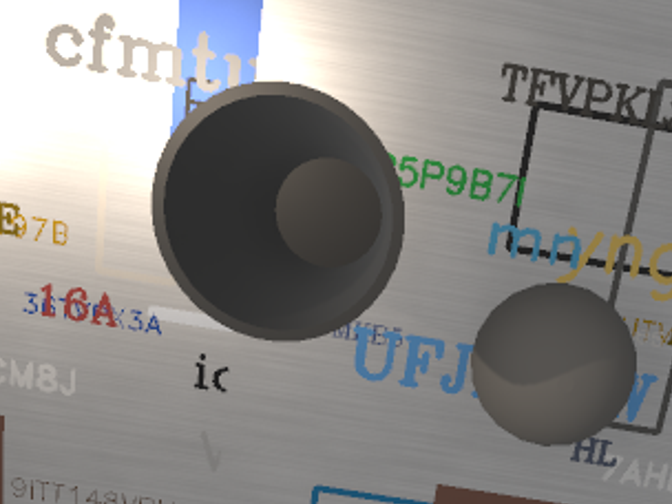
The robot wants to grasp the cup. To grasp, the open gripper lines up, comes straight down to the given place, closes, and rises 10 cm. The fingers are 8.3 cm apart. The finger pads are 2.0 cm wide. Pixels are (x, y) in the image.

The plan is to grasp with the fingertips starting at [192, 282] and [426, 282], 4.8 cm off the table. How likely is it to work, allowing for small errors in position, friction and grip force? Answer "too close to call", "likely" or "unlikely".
too close to call
